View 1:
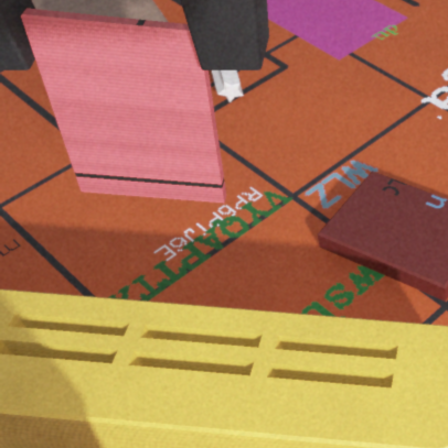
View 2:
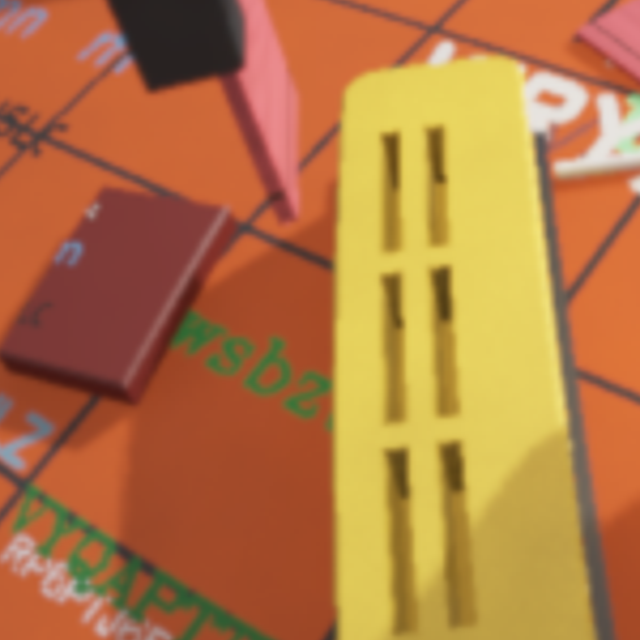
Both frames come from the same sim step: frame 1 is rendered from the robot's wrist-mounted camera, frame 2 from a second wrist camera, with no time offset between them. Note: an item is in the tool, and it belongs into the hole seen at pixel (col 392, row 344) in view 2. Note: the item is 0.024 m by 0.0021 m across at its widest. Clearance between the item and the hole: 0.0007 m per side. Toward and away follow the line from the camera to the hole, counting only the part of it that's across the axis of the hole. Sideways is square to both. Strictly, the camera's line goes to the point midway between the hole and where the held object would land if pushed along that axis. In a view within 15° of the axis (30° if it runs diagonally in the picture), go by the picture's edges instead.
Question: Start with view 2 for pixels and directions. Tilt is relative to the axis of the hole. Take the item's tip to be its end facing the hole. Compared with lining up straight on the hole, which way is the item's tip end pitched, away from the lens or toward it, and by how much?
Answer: Toward the lens, 6.9°

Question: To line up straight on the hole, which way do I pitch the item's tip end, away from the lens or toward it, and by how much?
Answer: Away from the lens, 6.9°

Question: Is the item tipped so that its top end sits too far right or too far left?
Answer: left

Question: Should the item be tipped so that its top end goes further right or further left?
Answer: right

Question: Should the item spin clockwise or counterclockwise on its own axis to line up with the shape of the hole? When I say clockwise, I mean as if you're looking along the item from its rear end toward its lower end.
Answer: clockwise

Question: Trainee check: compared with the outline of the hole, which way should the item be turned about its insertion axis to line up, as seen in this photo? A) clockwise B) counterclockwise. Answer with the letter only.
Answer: A
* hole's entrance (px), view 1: x=201, y=335
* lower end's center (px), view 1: x=155, y=194
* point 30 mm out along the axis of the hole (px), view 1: x=156, y=240
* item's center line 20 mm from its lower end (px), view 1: x=130, y=94
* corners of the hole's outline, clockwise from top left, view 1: x=145, y=324, x=262, y=334, x=258, y=347, x=139, y=337
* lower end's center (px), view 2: x=288, y=154
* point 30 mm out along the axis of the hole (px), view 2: x=344, y=187
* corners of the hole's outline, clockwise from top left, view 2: x=379, y=273, x=403, y=270, x=407, y=422, x=381, y=426
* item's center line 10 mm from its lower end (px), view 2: x=260, y=82
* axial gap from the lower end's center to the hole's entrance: 36.2 mm
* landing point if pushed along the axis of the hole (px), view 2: x=354, y=349
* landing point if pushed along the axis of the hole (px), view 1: x=208, y=316
